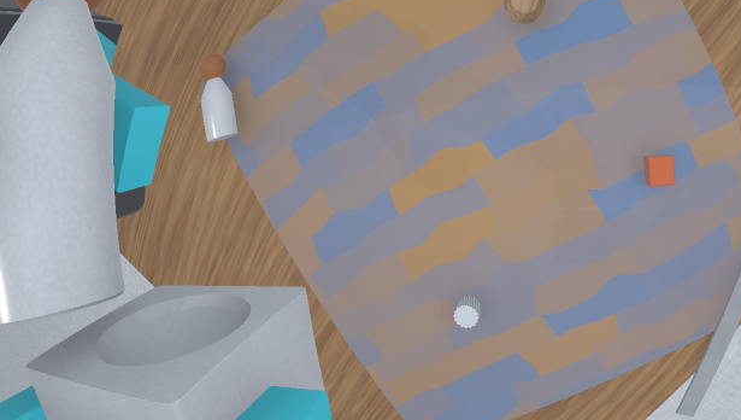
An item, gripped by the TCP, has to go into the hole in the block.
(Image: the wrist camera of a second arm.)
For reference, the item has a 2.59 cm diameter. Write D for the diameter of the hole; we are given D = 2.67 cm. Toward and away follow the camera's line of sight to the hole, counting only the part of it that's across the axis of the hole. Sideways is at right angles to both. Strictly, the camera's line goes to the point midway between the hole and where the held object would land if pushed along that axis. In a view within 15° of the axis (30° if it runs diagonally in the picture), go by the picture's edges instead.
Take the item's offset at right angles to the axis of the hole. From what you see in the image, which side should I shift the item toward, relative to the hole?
The right

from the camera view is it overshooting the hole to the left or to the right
to the left

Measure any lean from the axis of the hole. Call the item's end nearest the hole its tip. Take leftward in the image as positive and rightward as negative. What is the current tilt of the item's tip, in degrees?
5°

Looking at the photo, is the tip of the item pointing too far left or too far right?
It's pointing too far left.

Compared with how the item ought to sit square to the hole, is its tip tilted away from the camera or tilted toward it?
Toward it

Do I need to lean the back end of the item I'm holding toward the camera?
Yes.
